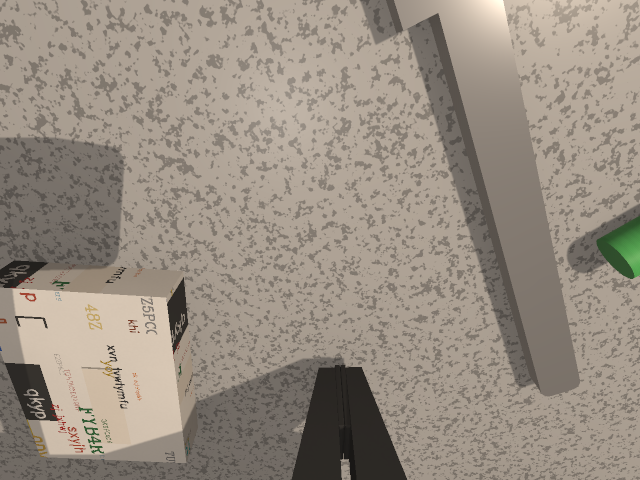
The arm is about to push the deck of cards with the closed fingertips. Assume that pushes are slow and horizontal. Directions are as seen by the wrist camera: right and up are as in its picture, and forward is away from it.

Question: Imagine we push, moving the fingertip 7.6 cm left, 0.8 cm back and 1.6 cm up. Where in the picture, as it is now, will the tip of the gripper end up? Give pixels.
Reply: (142, 346)

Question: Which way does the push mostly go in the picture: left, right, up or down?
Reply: left

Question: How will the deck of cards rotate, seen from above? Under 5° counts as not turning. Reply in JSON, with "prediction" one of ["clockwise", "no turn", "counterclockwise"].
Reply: {"prediction": "counterclockwise"}

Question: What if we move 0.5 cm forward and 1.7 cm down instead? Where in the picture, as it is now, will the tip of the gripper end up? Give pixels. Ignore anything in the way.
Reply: (338, 416)
